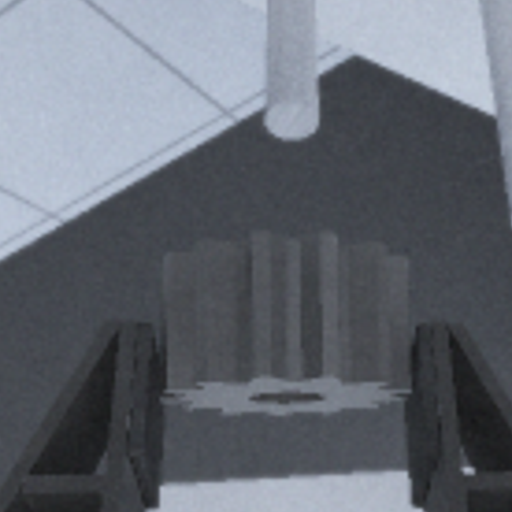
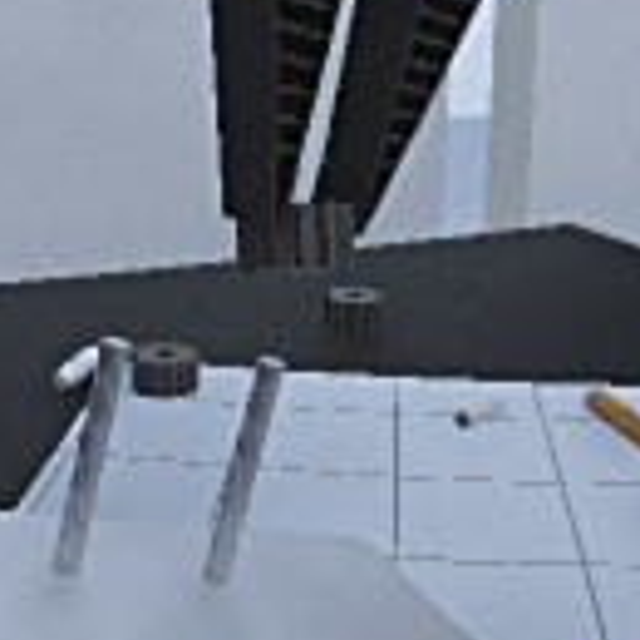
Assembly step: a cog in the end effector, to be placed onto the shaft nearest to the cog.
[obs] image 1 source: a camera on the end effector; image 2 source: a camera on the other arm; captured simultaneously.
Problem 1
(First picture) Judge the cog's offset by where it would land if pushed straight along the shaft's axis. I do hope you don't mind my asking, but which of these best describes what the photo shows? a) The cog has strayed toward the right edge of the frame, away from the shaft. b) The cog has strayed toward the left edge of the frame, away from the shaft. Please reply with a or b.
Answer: b
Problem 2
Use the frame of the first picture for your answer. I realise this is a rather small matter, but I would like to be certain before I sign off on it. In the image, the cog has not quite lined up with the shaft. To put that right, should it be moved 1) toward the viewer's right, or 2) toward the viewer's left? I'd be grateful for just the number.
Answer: 1
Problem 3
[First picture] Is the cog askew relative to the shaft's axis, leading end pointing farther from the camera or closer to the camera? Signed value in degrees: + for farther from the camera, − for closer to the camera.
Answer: -20
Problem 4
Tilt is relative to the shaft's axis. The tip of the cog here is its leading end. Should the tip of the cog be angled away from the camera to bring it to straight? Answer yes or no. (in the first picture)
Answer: yes
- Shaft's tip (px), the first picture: (292, 120)
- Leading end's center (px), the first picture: (285, 269)
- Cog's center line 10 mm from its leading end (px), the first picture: (286, 358)
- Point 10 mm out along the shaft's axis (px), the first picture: (292, 184)
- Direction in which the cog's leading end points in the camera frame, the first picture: [-0.02, -0.99, 0.17]
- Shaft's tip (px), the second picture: (271, 361)
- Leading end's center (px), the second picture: (296, 270)
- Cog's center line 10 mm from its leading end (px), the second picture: (294, 226)
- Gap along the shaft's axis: 22 mm
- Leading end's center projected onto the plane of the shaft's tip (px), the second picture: (273, 361)
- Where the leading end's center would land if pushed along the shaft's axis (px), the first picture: (285, 121)
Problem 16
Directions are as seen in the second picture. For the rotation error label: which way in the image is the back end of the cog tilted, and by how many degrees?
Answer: Left, 17°
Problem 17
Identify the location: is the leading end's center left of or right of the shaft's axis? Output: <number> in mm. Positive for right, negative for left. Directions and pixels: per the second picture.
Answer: 0
